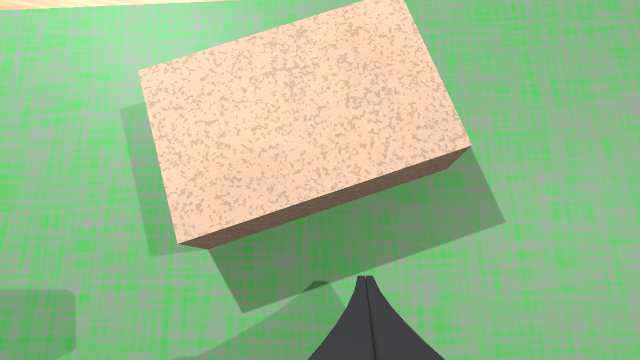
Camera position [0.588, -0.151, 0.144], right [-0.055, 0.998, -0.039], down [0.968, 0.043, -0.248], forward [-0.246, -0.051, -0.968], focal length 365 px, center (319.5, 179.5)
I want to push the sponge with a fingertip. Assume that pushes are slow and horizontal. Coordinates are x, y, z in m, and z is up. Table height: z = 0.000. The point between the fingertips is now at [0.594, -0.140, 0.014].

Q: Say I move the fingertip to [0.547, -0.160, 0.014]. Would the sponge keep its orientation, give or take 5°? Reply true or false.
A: true

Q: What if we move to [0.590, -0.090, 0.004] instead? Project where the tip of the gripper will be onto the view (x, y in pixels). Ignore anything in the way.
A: [503, 290]

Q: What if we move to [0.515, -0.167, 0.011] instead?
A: [301, 86]

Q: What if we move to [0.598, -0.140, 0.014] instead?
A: [364, 308]

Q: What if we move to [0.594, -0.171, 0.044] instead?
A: [255, 292]
